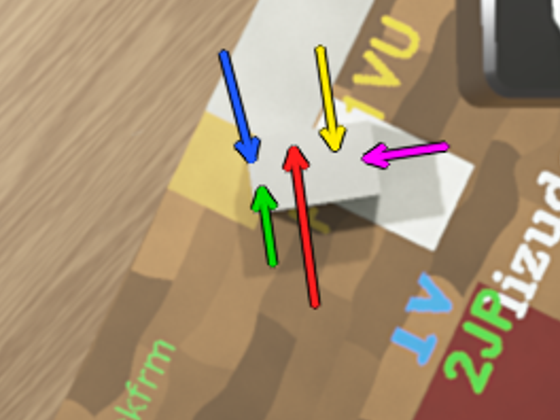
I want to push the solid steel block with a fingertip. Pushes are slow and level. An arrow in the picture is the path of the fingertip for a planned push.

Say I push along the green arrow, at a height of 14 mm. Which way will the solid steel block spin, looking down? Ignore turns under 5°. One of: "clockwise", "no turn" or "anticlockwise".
clockwise
